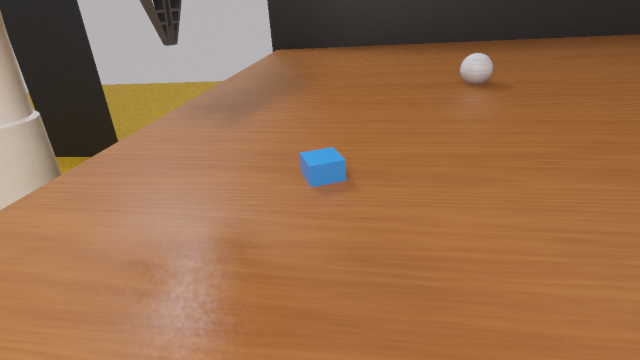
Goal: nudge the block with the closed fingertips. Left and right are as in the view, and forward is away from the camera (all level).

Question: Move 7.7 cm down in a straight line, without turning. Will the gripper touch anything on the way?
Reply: No.
